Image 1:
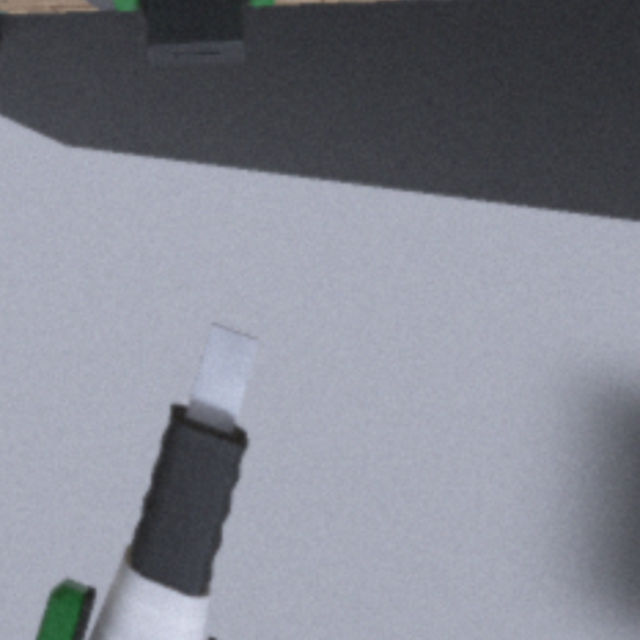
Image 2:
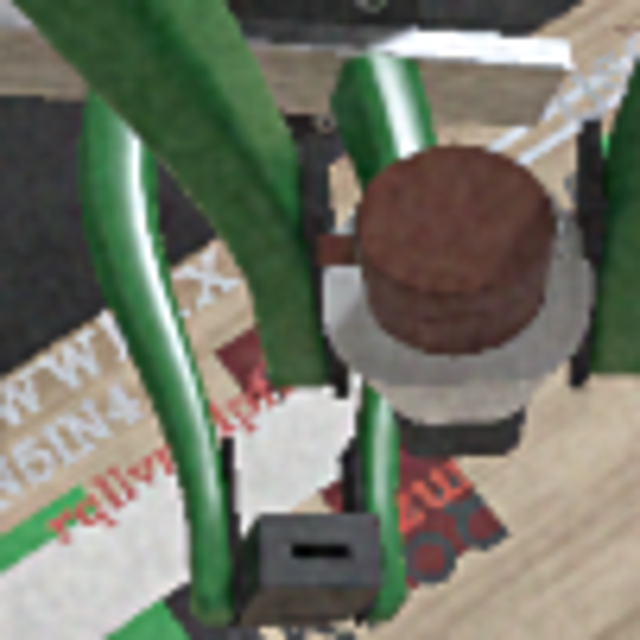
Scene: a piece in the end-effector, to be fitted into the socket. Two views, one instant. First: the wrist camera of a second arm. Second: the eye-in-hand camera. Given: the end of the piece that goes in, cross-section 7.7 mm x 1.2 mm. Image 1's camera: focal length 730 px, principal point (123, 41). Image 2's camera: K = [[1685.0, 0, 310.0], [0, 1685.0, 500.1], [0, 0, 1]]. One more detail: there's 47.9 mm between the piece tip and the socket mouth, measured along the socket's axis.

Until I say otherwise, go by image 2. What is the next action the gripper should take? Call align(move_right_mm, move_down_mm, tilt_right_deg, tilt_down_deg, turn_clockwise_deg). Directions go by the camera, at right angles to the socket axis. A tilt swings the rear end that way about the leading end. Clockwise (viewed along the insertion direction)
align(-4.7, 0.7, 18, -10, -2)

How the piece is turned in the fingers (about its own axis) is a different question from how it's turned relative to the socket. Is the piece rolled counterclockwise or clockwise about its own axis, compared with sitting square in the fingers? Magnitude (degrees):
Unclear from this view: probably between 19 degrees clockwise and 10 degrees counterclockwise. A closer look or another angle would help.
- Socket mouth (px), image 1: (196, 54)
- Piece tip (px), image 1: (235, 331)
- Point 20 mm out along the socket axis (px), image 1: (200, 161)
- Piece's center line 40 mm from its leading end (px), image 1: (162, 587)
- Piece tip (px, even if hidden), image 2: (460, 435)
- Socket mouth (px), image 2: (321, 550)
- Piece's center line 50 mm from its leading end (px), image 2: (457, 334)
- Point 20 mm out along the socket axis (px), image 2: (358, 508)
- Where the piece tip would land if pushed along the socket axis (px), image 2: (354, 547)
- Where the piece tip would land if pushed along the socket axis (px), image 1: (222, 53)
